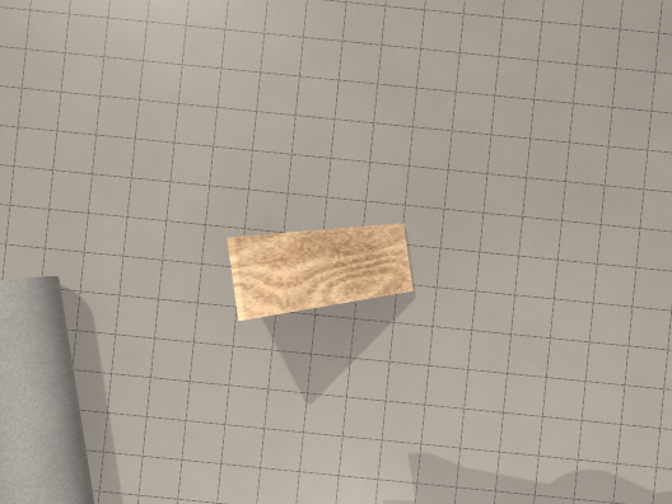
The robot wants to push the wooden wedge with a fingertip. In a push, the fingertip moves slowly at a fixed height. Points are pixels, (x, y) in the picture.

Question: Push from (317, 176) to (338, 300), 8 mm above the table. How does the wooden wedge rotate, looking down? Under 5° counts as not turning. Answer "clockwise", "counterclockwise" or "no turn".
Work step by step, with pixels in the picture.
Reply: In the picture, it goes mostly down.
The center of mass is at (306, 270).
The push's line passes right of the center of mass.
Pushing down, right of the center of mass, turns it clockwise.
Answer: clockwise
